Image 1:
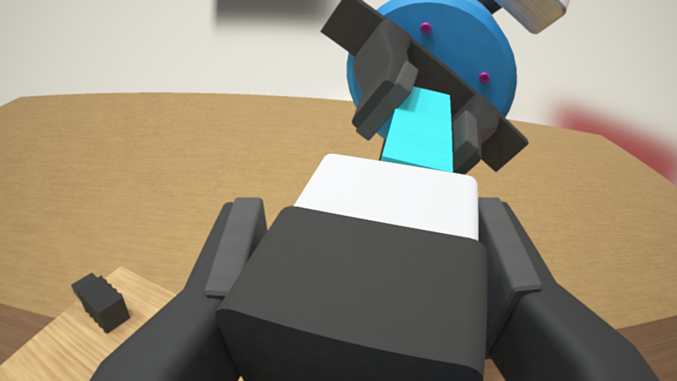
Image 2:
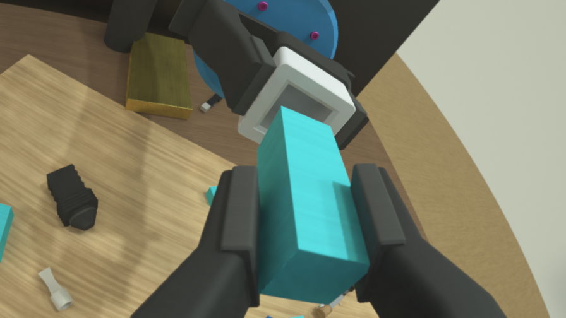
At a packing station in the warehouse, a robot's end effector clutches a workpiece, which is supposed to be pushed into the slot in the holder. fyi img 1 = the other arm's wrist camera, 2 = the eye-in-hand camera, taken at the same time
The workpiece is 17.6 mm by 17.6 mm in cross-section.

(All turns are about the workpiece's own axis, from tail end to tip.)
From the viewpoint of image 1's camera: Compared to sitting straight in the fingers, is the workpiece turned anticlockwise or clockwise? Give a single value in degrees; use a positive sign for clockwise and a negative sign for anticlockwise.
-27
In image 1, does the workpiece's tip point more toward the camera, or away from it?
Toward
